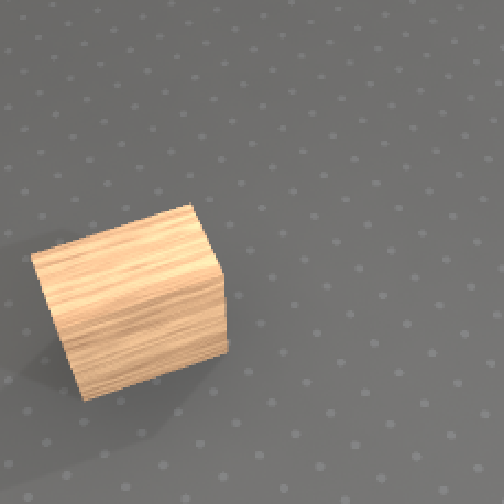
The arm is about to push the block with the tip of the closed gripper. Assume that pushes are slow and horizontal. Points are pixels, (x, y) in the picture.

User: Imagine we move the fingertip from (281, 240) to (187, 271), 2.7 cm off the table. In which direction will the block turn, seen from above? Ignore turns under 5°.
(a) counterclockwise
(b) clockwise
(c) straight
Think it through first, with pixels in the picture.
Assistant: In the picture, it goes mostly left.
The center of mass is at (135, 306). Projected to the push's height, it's at (131, 289).
The push's line passes through the center of mass.
Pushing left, through the center of mass, slides it with almost no turn.
Answer: c
